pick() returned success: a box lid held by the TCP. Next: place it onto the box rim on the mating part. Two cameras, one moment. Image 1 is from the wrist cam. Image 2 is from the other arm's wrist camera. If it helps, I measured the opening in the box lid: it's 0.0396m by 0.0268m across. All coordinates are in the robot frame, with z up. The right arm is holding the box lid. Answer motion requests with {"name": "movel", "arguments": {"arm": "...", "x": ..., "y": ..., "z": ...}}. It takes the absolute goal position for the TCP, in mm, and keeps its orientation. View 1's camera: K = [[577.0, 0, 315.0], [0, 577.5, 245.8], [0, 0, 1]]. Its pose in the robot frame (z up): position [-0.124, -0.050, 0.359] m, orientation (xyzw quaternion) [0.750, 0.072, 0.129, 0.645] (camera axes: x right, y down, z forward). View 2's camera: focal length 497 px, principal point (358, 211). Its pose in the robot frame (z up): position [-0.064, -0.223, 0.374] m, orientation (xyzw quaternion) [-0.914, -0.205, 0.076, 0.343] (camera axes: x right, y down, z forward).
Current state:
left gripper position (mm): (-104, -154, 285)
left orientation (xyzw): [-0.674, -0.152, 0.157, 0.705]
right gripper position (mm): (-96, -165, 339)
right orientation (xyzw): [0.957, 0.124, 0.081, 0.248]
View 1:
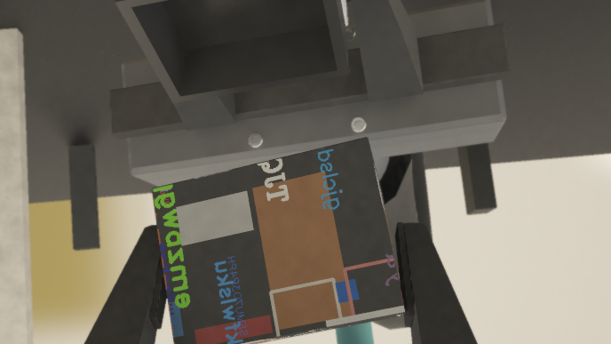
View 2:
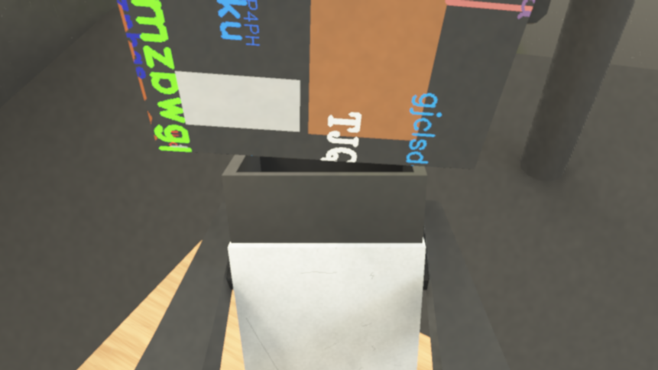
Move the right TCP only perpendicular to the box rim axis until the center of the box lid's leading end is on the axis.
{"name": "movel", "arguments": {"arm": "right", "x": -106, "y": -146, "z": 330}}
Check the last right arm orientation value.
[0.957, 0.124, 0.081, 0.248]
